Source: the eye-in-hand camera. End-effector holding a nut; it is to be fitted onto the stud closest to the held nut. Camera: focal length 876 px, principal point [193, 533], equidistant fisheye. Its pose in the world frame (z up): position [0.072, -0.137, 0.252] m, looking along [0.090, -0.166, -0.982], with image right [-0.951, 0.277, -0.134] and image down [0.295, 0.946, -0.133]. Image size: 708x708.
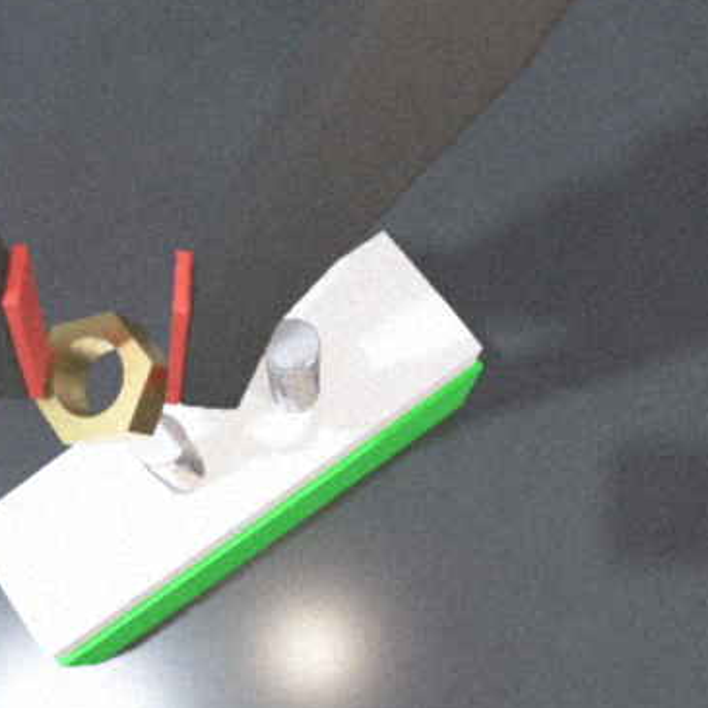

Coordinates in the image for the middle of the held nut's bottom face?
[117, 385]
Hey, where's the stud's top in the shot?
[156, 438]
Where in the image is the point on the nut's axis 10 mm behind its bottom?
[88, 377]
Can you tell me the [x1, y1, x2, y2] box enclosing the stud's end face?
[128, 411, 184, 466]
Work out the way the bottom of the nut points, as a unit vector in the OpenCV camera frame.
[0.38, -0.02, 0.93]
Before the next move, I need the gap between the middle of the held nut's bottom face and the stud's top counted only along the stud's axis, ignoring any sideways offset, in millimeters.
31.9 mm
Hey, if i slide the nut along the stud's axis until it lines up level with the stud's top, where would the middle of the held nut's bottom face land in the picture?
[152, 432]
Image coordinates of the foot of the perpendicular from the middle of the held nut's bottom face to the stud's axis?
[123, 393]
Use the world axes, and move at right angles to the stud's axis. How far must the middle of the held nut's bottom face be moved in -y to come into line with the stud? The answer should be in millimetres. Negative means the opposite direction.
-1.6
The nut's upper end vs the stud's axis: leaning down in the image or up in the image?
down
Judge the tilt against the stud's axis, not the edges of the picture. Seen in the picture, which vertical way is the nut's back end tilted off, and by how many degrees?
Down, 9°
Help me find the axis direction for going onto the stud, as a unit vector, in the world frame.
[0.00, 0.00, -1.00]
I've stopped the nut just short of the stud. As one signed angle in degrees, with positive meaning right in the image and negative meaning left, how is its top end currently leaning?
-15°
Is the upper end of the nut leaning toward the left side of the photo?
Yes
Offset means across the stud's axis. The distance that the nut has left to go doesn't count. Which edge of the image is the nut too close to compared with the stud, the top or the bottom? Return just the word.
top
